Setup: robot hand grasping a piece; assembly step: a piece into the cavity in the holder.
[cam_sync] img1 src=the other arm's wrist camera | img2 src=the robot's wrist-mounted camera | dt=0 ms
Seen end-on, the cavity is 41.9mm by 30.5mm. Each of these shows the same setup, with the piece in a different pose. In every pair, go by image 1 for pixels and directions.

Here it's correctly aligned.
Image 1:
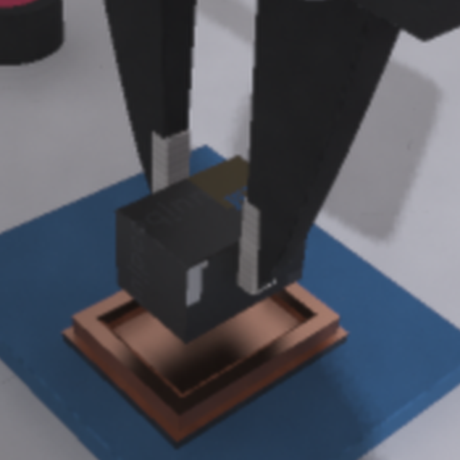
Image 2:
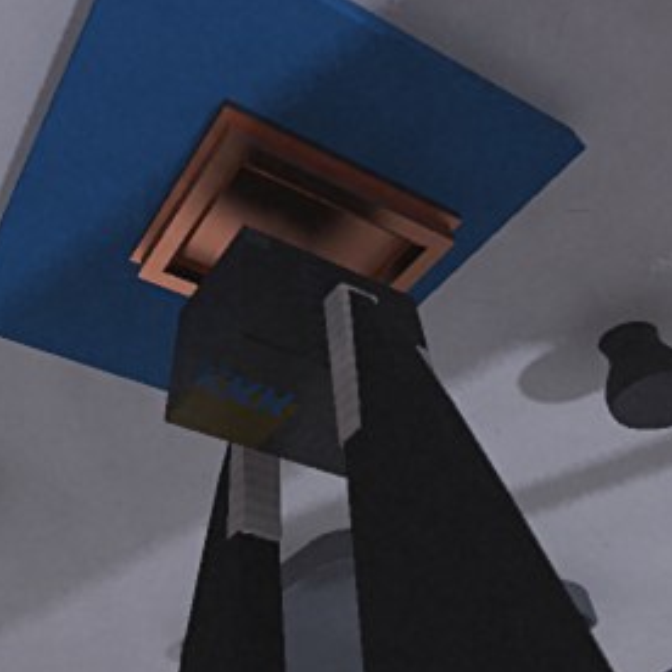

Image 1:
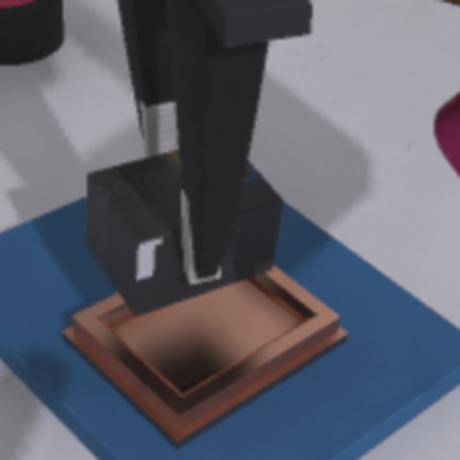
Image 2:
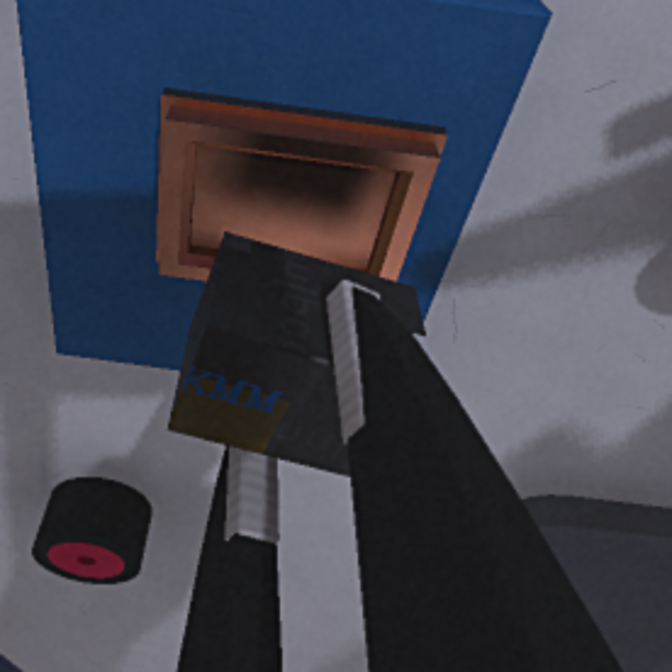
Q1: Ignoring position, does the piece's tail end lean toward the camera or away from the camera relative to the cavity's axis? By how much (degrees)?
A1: toward, 2.7°

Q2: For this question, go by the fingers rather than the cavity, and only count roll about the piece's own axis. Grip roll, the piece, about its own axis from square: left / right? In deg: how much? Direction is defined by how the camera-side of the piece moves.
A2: right, 12.3°

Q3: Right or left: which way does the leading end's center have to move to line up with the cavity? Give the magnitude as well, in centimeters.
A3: right, 0.80 cm

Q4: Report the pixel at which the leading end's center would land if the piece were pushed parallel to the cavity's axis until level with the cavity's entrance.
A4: [178, 306]

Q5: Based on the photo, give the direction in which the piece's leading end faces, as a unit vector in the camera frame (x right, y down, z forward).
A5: [-0.17, 0.71, 0.69]

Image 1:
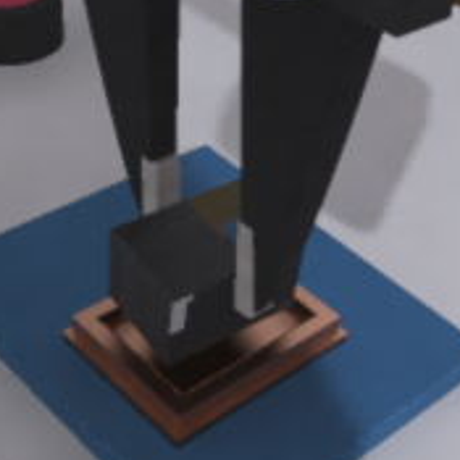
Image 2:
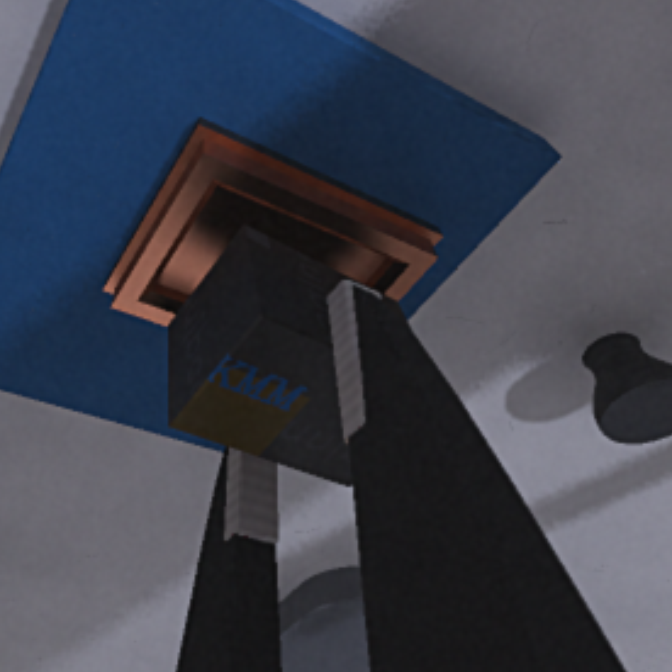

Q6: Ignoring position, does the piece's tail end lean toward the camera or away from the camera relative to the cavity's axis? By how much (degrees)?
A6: toward, 5.9°

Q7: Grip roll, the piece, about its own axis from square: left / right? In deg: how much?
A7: left, 5.7°

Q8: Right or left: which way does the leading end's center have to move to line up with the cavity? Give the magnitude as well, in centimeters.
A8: right, 0.21 cm

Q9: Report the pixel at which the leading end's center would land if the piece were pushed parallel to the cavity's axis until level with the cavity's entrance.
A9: [200, 319]

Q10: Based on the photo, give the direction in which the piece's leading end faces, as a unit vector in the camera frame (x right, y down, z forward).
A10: [-0.17, 0.67, 0.72]

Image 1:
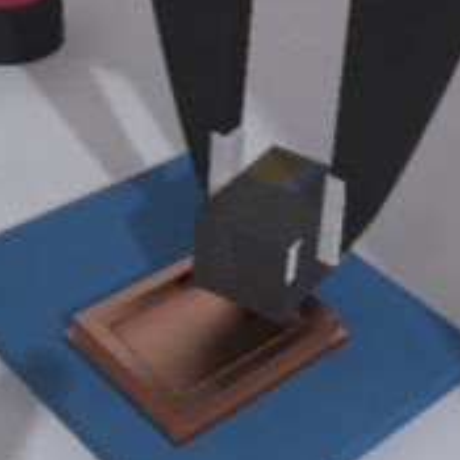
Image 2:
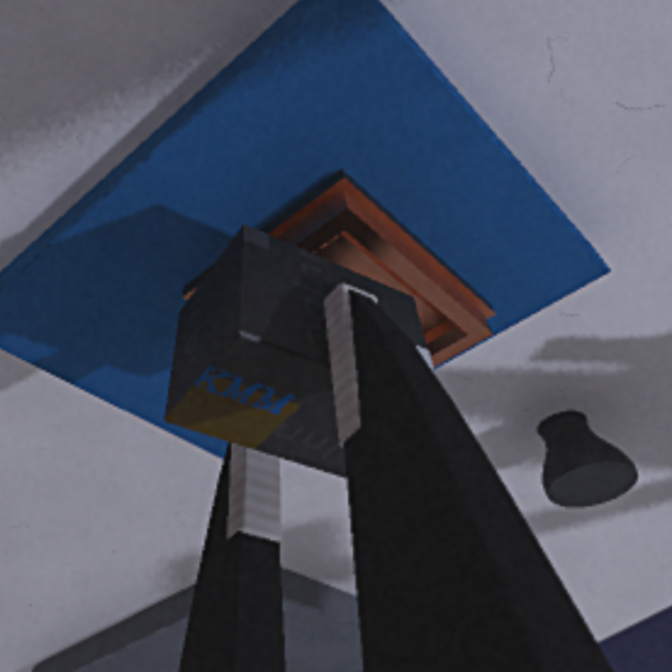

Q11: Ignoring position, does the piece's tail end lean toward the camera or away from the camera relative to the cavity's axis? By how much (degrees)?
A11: away, 3.2°

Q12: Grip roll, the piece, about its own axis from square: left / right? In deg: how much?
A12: 0.0°

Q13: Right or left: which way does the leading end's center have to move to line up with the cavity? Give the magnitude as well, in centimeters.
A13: left, 1.58 cm

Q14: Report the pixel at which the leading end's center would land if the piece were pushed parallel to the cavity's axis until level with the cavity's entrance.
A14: [271, 286]

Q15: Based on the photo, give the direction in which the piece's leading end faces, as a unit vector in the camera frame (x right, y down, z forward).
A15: [-0.11, 0.78, 0.62]

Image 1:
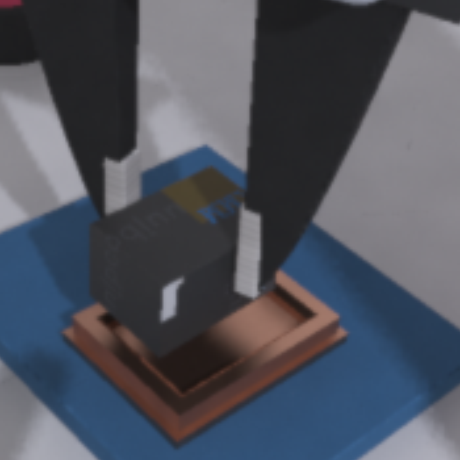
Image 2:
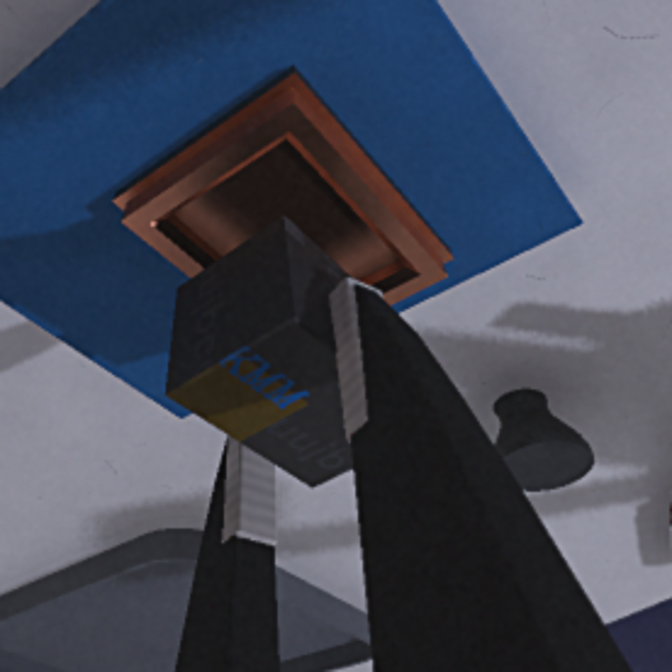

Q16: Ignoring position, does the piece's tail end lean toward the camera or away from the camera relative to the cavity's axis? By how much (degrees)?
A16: toward, 2.0°

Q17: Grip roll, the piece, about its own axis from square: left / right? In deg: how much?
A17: left, 19.6°

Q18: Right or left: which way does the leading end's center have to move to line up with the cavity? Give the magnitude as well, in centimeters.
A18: right, 0.67 cm

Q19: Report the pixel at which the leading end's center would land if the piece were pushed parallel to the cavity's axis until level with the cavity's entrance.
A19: [182, 317]

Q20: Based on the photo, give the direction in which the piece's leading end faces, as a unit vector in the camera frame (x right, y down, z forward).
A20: [-0.15, 0.72, 0.68]

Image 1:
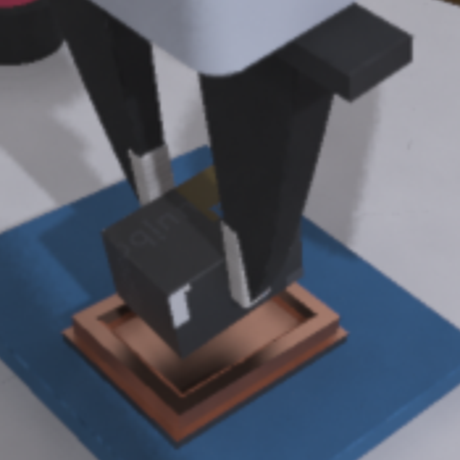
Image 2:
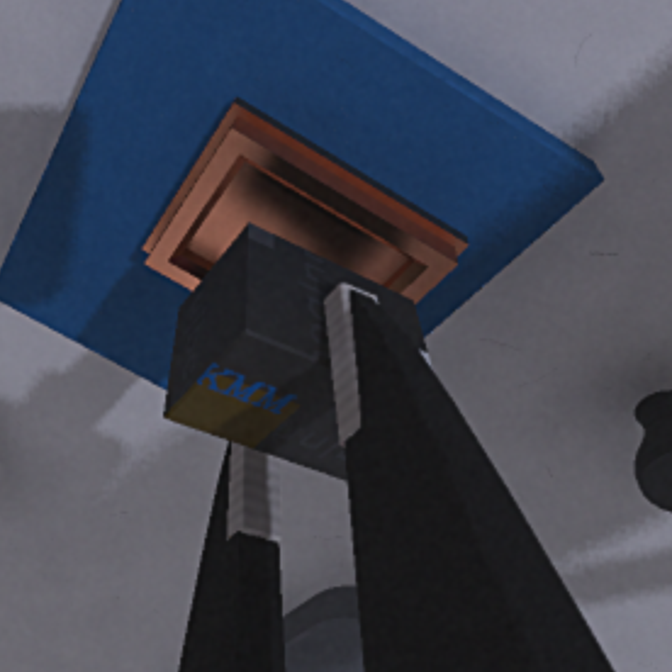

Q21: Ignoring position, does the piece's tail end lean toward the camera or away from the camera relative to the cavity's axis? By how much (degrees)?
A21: toward, 7.8°

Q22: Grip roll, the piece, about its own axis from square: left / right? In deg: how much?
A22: left, 2.4°

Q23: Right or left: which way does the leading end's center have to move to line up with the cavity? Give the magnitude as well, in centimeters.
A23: left, 0.01 cm

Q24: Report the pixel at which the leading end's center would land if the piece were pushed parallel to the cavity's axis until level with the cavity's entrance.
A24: [209, 322]

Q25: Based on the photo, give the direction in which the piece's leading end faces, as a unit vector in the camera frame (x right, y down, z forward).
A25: [0.01, 0.65, 0.76]
